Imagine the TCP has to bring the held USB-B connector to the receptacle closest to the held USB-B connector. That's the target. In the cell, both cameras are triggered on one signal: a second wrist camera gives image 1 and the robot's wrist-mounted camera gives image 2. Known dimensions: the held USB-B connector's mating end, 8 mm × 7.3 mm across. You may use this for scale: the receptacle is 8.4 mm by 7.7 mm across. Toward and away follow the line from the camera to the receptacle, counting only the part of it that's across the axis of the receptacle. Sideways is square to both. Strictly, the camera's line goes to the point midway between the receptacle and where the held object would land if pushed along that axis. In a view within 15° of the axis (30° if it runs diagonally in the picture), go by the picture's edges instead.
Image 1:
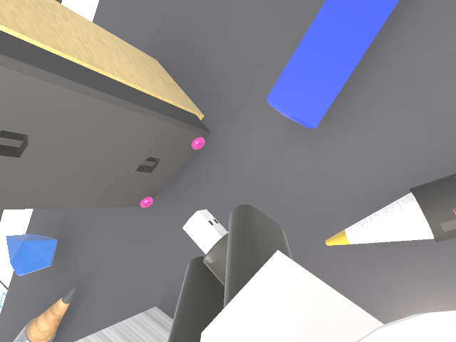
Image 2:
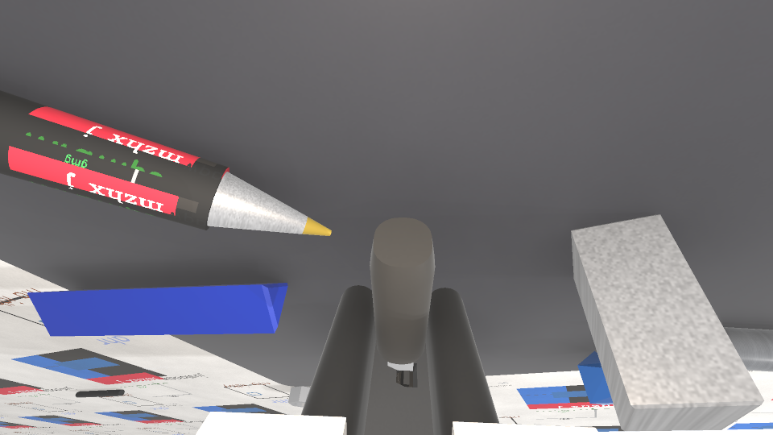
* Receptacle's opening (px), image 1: [149, 165]
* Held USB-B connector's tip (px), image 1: [195, 217]
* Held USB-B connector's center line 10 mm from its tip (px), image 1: [215, 240]
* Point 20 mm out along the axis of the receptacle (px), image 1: [176, 205]
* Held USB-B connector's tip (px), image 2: [400, 357]
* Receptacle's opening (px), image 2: [406, 374]
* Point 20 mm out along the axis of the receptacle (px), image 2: [413, 357]
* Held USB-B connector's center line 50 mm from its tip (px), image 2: [402, 250]
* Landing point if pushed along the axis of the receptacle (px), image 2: [392, 382]
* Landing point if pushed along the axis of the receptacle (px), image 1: [151, 154]
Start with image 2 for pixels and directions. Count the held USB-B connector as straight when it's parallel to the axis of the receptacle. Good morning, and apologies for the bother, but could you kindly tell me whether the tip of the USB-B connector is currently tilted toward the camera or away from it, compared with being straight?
Toward
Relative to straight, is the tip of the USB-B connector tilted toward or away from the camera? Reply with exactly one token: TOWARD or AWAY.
TOWARD
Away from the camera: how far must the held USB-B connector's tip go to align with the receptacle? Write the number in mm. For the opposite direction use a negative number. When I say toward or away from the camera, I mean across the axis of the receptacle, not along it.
5
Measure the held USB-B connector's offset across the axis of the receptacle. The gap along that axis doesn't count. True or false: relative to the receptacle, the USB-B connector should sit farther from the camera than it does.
True
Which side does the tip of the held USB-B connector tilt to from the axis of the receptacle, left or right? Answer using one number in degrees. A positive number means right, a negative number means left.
7
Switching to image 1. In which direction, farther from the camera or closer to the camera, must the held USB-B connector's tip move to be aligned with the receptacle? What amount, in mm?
Farther, 5 mm
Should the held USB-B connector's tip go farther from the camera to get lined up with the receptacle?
Yes
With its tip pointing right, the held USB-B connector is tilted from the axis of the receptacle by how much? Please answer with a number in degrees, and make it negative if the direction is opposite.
-7
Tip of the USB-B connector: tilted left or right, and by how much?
Left by 7°
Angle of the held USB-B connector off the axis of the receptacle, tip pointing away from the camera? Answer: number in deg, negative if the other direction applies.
-2
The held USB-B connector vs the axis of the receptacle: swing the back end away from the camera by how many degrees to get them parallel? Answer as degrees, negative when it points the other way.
-2
